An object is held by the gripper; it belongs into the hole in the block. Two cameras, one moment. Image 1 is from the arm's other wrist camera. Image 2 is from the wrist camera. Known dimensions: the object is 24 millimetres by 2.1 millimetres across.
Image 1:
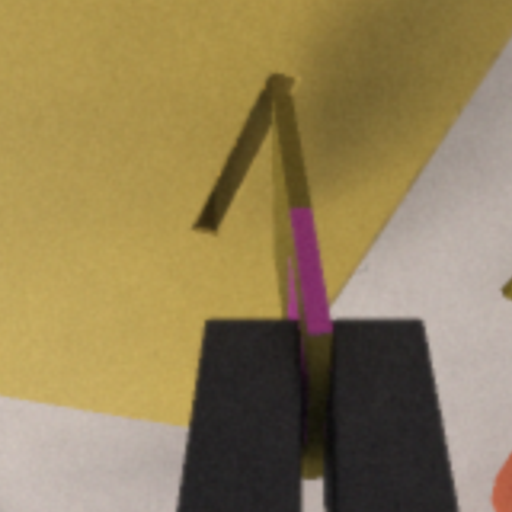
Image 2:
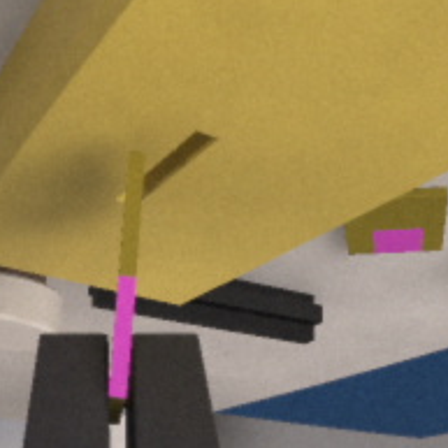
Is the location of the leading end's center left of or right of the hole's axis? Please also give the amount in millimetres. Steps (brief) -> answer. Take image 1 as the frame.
Leading end at (281,177), hole at (242,158)
Gap along the axis ≈ 3.5 mm
Pushed straight in, it lands at (278,156)
Its miss has a component of 35.9 px right
Scale that way ≈ 8.75 px/mm
Offset = 35.9 / 8.75 = 4.1 mm
Answer: right, 4.1 mm
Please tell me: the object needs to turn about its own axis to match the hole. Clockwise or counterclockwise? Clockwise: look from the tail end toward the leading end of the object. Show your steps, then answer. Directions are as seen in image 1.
Across its leading end, its midline runs from (272,178) to (291,176)
Matched to the hole, that would run from (273,175) to (290,179)
So it's rolled about 23° counterclockwise
Answer: clockwise
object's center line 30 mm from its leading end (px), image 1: (314,396)
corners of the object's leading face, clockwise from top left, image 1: (271,93), (291,92), (290,250), (273,251)
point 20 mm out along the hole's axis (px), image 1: (257,290)
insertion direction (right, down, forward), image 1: [-0.09, -0.73, 0.67]
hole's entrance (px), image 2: (162,171)
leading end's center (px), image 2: (132,190)
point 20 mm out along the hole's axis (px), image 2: (154,302)
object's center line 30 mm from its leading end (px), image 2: (116,397)
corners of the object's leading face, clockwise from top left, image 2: (129,149), (145,151), (136,223), (122,222)
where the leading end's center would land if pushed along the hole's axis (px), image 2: (134,169)
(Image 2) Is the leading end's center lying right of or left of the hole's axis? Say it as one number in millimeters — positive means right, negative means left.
-4.1
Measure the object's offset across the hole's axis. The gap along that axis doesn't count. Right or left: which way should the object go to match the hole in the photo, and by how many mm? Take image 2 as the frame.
Right, 4.1 mm
